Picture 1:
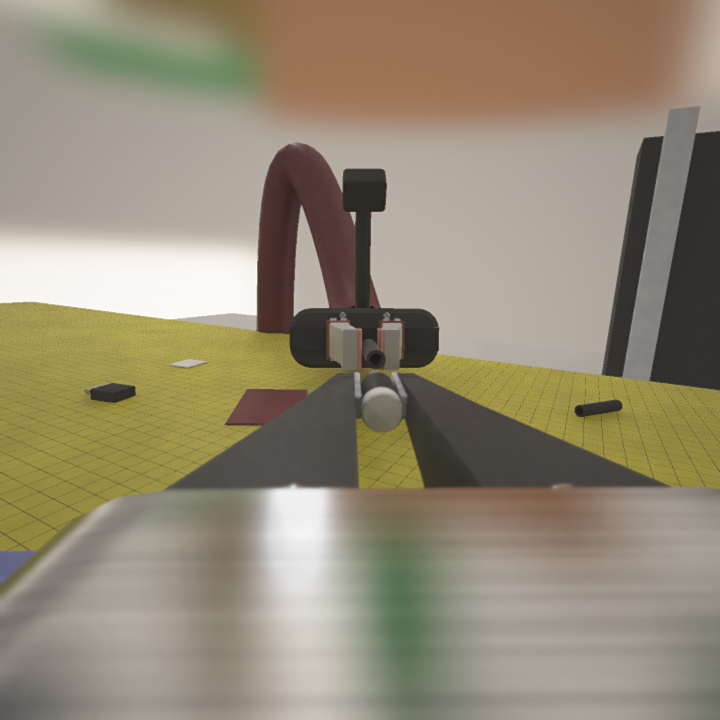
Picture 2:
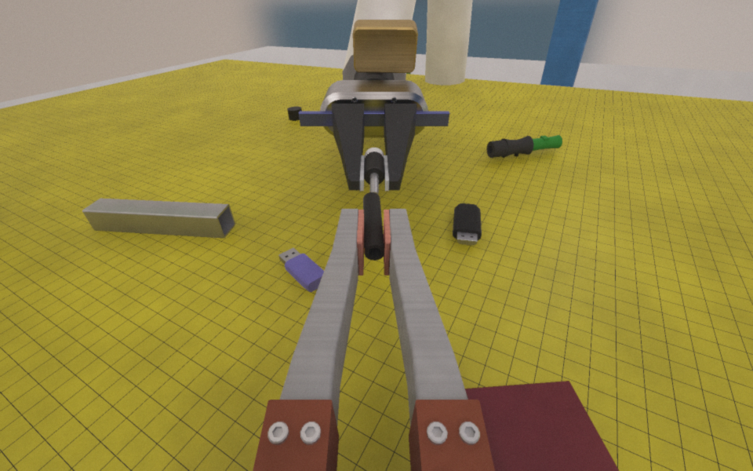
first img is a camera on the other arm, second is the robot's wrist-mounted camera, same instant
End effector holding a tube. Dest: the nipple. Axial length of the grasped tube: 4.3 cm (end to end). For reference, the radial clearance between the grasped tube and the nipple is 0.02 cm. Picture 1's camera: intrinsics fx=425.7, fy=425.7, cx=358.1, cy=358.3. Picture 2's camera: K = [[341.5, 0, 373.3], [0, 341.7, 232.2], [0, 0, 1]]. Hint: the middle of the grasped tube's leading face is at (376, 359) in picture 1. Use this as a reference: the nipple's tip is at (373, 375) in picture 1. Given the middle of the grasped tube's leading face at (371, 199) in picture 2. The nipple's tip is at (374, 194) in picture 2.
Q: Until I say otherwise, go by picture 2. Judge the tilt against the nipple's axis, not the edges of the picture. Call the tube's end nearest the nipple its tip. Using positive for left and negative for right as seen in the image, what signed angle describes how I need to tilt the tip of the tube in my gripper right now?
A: -2°
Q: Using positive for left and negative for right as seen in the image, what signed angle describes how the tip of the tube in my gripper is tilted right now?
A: 2°
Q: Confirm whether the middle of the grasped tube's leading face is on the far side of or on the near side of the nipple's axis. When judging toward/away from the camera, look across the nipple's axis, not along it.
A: near side
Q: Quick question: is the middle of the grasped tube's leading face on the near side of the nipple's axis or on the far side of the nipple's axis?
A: near side
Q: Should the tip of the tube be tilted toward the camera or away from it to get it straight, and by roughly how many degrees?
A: Away from the camera, 2°
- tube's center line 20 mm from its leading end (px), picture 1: (372, 353)
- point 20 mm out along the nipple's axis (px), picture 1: (371, 365)
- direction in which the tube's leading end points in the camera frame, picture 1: [0.05, 0.17, -0.98]
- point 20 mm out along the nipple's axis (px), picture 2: (374, 214)
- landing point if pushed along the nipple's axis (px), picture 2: (371, 188)
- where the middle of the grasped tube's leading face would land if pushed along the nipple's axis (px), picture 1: (377, 365)
